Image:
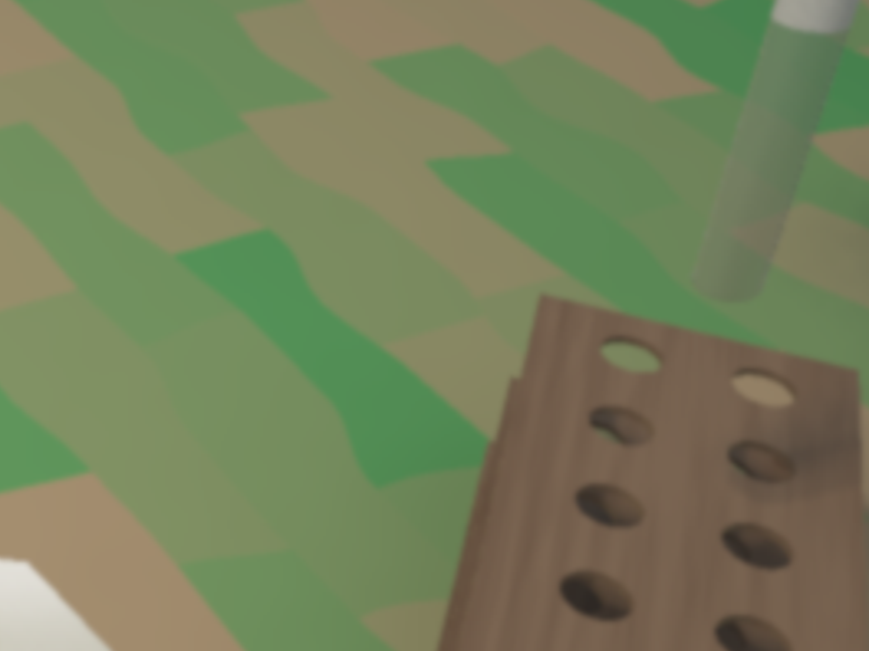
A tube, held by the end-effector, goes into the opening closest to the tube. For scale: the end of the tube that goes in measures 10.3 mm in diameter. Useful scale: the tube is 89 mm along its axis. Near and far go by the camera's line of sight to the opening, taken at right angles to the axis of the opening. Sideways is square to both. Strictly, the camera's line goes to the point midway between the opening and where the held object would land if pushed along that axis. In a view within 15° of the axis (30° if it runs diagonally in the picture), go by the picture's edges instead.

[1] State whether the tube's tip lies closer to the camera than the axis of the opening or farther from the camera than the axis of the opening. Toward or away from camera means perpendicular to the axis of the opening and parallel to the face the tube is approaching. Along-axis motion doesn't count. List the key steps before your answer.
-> Tip at (725, 288), opening at (609, 505)
Gap along the axis ≈ 44.4 mm
Pushed straight in, it lands at (634, 494)
Its miss has a component of 18.8 px farther from the camera
Scale that way ≈ 3.41 px/mm
Offset = 18.8 / 3.41 = 5.5 mm
Answer: Farther
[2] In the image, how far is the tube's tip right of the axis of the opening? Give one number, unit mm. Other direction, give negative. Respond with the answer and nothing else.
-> 3.0
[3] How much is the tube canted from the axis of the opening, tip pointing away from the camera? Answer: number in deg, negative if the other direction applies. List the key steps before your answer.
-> Tip at (725, 288)
30 mm back along its center line: (781, 111)
If it were straight, that would be at (799, 120)
The difference has a component of 4.6 px farther from the camera
At about 2.96 px/mm, that's 4.6 / 2.96 = 1.6 mm
Its top leans asin(1.6 / 30) = 3° that way, so its tip points closer to the camera
Answer: -3
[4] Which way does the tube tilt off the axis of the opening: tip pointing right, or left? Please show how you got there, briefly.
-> Tip at (725, 288)
30 mm back along its center line: (781, 111)
If it were straight, that would be at (799, 120)
The difference has a component of 20.2 px left
At about 7.32 px/mm, that's 20.2 / 7.32 = 2.8 mm
Its top leans asin(2.8 / 30) = 5° that way, so its tip points right
Answer: Right
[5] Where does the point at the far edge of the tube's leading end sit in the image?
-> (730, 276)
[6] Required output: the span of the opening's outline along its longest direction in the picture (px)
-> 72
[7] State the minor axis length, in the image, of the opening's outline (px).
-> 41
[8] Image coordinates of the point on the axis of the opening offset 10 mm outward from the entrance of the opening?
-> (628, 462)
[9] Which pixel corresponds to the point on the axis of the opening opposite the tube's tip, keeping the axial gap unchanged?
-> (699, 298)
